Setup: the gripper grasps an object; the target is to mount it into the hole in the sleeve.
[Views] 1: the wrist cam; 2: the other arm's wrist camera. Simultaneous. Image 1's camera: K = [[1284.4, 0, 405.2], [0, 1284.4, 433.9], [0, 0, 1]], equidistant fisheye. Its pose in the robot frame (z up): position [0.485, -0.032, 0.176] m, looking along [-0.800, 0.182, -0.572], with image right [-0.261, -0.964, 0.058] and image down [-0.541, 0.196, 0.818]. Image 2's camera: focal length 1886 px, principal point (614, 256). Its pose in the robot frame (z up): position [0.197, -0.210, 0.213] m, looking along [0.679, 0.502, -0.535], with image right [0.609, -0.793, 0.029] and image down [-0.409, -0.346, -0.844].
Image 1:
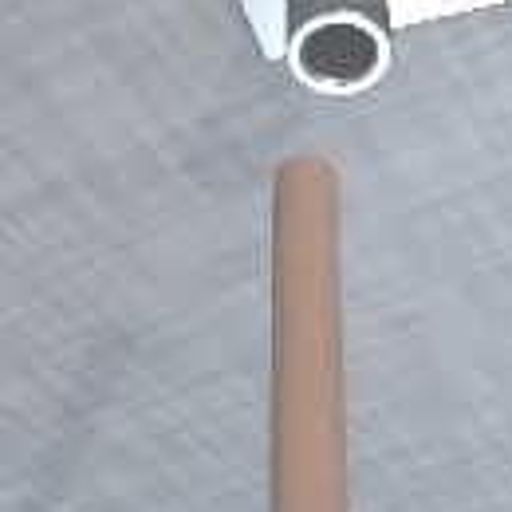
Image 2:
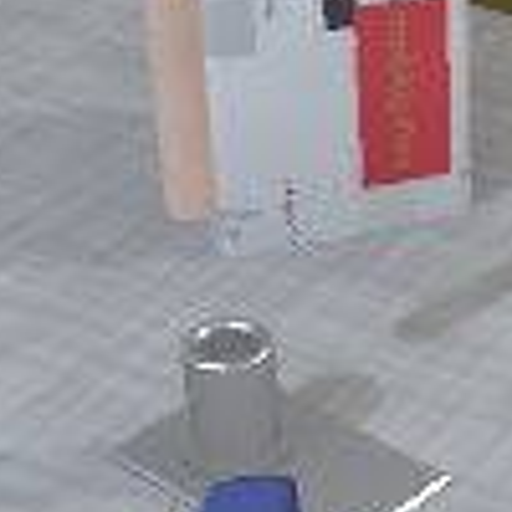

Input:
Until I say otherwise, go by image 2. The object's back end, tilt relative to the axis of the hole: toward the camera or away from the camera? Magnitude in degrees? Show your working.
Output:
If it were straight, the object would be seen about 60° from end-on
It's seen about 60° from end-on
Its back end leans 60 - 60 = 0°
Answer: 0°
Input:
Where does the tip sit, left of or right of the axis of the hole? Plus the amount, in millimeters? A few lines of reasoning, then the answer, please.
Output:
Tip at (192, 207), hole at (227, 341)
Gap along the axis ≈ 24.8 mm
Pushed straight in, it lands at (205, 330)
Its miss has a component of 20.8 px left
Scale that way ≈ 5.93 px/mm
Offset = 20.8 / 5.93 = 3.5 mm
Answer: 3.5 mm left
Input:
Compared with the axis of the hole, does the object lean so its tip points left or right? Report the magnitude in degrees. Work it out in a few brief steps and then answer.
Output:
Tip at (192, 207)
30 mm back along its center line: (175, 43)
If it were straight, that would be at (175, 43)
The difference has a component of 0.3 px right
At about 6.49 px/mm, that's 0.3 / 6.49 = 0.0 mm
Its back end leans asin(0.0 / 30) = 0° that way
Answer: 0°
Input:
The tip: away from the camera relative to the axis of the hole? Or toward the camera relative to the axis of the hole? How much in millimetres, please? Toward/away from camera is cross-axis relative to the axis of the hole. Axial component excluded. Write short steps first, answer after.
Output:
Image 2: tip at (192, 207), hole at (227, 341)
Image 1: tip at (304, 178), hole at (339, 55)
Let g be the gap along the axis, d the offset away from image 2's camera, and s the offset to the right in image 2
s ≈ -3.5 mm
In image 2 it looks 22.7 mm out along the axis: 0.82 g + 0.57 d = 22.7
In image 1 it looks -5.2 mm across the axis (right is positive): -0.92 d + 0.4 s = -5.2
Solving: g = 24.8 mm, d = 4.1 mm
Answer: 4.1 mm away
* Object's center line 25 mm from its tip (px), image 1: (306, 320)
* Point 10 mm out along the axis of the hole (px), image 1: (340, 98)
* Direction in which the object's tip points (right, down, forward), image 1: [-0.06, -0.82, 0.57]
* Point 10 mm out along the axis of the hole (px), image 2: (222, 292)
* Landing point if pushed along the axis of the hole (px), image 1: (304, 64)
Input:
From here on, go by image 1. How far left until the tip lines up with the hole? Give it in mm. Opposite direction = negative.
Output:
-5.1
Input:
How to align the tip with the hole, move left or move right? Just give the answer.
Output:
Right
